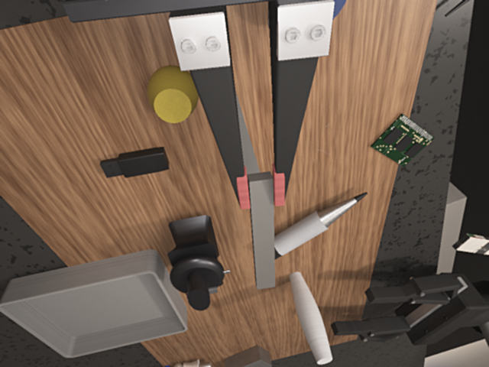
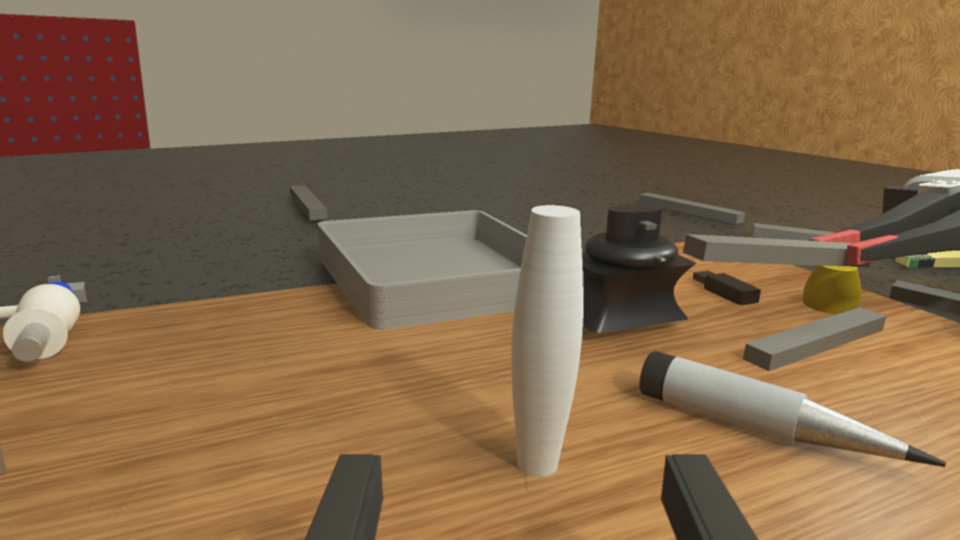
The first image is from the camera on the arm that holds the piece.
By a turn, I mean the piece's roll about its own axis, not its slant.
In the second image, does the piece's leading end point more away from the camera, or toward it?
Toward
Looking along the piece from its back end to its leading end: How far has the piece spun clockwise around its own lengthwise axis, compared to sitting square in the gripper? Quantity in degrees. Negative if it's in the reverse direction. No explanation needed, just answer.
-6
